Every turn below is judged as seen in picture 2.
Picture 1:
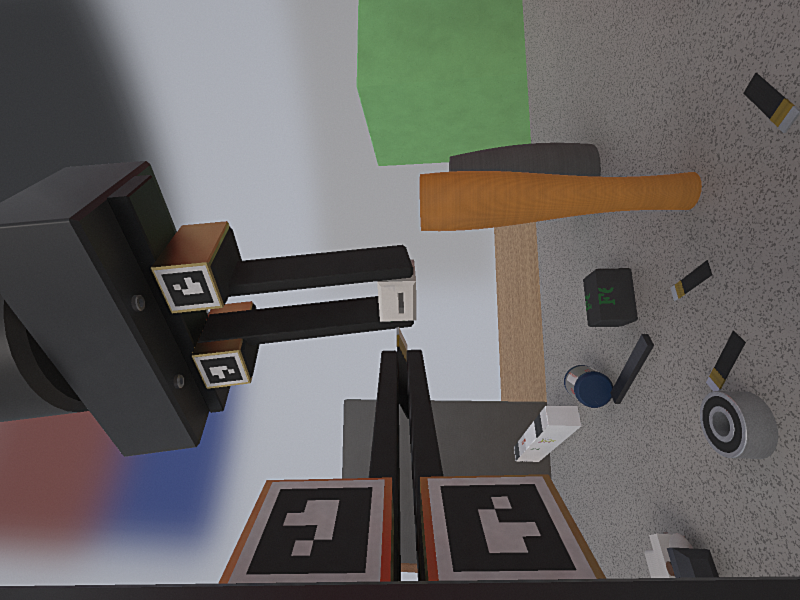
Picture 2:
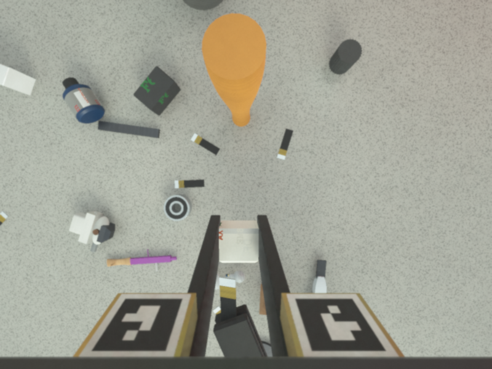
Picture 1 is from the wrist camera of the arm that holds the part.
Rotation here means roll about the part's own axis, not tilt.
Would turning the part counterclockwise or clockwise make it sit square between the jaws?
counterclockwise

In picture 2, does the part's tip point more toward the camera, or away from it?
toward

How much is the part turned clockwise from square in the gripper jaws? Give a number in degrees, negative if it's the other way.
18.8
